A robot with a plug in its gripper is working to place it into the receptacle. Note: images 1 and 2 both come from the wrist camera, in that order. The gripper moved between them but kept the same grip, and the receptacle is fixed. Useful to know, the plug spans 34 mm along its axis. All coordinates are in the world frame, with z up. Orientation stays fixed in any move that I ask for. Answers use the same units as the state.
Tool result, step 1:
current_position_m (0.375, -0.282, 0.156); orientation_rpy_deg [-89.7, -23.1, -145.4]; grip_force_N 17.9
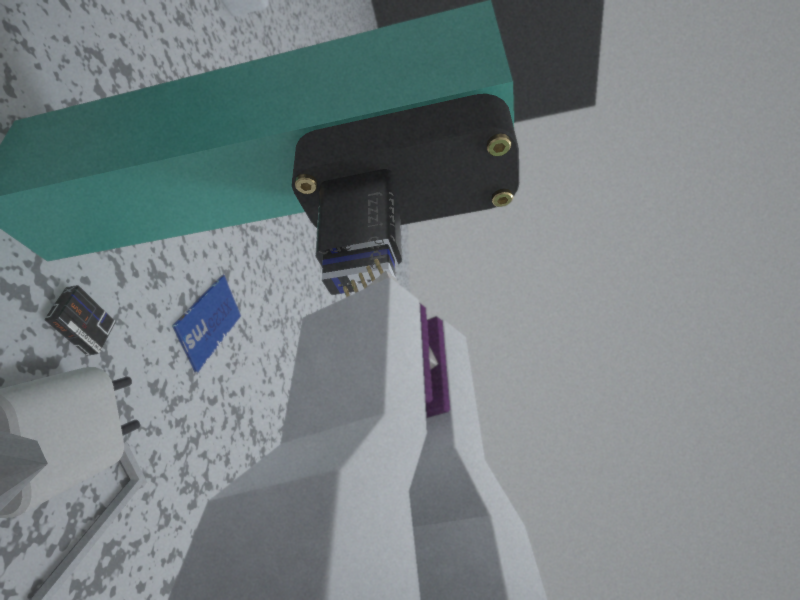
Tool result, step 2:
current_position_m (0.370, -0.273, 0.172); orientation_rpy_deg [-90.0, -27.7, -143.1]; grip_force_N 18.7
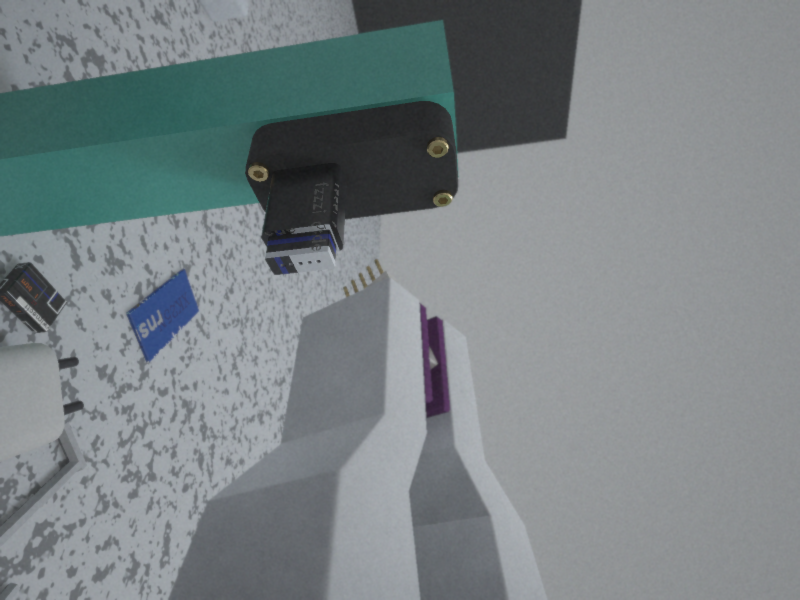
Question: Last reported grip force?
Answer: 18.7 N

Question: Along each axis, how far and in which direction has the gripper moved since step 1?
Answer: (-0.005, 0.009, 0.016)
